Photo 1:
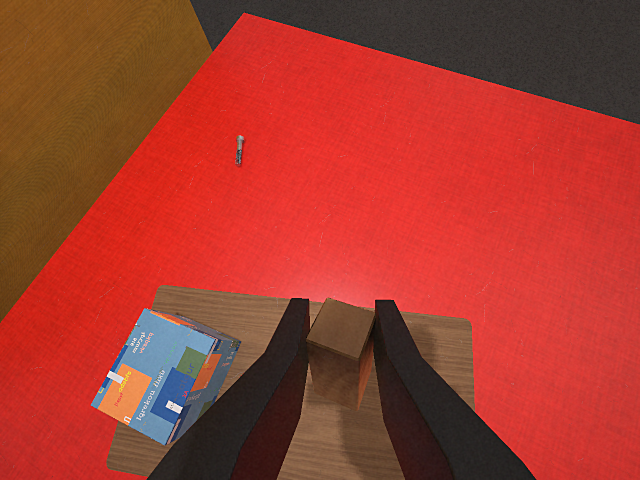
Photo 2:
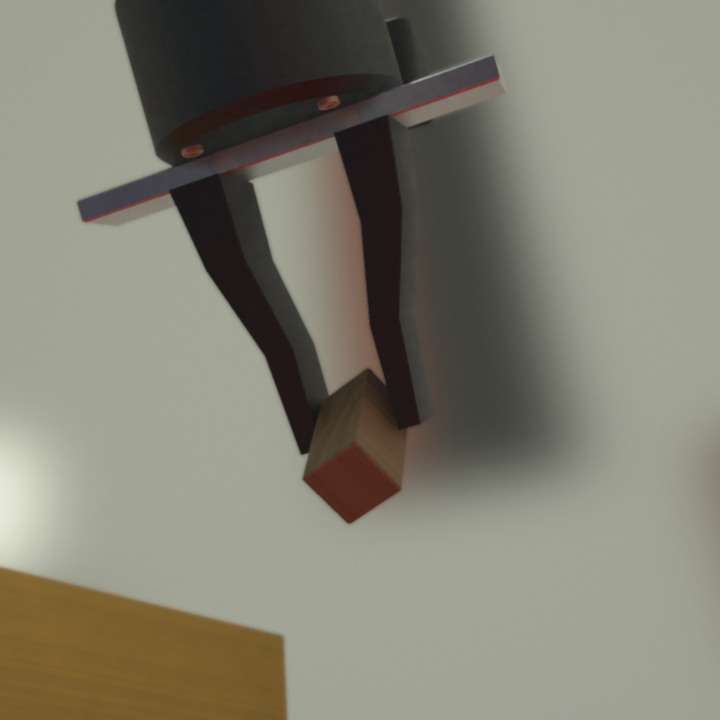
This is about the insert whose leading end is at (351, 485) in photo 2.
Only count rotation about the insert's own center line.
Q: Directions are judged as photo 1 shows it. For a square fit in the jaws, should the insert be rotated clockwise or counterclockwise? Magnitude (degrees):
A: Counterclockwise, 21 degrees
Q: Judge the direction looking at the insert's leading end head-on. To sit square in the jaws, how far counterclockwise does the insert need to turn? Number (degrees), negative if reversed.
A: -21
